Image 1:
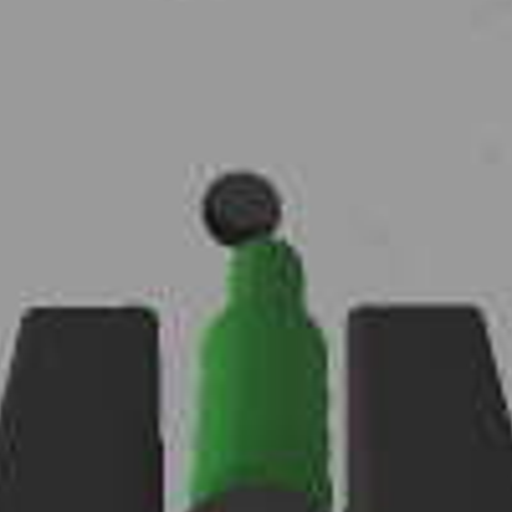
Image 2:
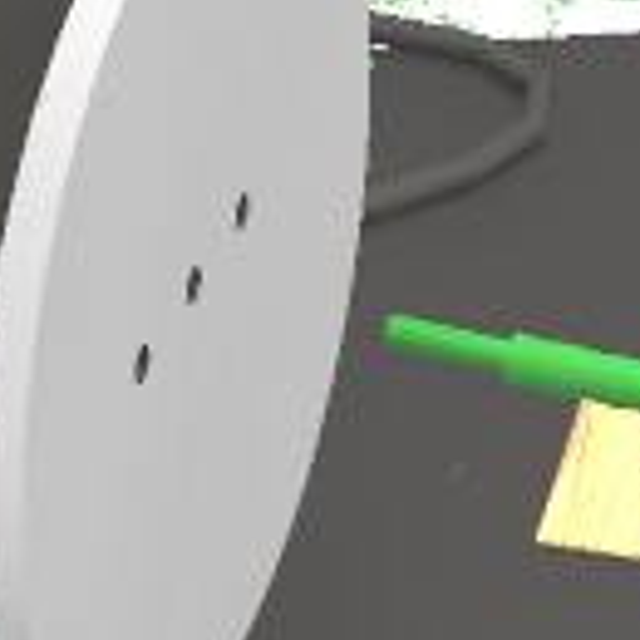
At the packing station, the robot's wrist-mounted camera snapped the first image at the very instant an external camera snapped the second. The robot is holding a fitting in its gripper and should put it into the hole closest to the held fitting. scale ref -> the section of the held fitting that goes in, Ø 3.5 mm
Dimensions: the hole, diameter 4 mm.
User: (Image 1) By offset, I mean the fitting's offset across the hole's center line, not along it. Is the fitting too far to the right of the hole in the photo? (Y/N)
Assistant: Y
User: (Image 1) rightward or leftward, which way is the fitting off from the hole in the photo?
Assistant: rightward
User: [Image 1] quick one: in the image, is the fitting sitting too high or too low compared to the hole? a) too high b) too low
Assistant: a
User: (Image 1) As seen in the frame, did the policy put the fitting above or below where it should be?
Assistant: Above
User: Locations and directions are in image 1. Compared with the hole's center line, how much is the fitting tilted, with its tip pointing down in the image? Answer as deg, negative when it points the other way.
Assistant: -2
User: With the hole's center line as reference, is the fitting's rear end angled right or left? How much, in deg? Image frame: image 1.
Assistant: 1° right
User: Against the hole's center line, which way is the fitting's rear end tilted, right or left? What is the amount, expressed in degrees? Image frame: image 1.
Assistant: 1° right
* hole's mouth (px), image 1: x=241, y=210
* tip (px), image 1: x=266, y=271
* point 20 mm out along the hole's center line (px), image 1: x=229, y=306
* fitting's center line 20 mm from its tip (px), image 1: x=263, y=399
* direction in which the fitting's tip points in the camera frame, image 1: [0.00, -0.38, 0.92]
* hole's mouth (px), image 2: x=193, y=285
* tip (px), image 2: x=389, y=330
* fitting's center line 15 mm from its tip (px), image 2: x=521, y=360
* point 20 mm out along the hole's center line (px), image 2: x=369, y=320
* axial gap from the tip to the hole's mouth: 21.7 mm
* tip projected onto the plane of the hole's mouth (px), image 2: x=200, y=292
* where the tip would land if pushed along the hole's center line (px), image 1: x=276, y=171
